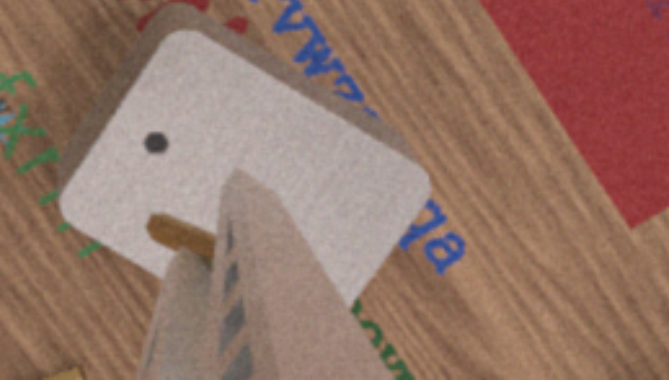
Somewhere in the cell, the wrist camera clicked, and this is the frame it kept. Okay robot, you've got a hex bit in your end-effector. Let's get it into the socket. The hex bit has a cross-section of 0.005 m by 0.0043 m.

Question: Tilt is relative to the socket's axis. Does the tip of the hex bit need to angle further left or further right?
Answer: Further right
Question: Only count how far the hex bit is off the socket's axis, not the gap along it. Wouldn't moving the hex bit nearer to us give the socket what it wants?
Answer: No
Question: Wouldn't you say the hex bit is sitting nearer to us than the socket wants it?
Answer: Yes
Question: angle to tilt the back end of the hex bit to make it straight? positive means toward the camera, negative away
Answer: -21°
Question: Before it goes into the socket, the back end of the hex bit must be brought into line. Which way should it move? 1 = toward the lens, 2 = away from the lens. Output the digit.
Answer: 2
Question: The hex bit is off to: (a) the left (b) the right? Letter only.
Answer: a
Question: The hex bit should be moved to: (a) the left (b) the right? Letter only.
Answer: b
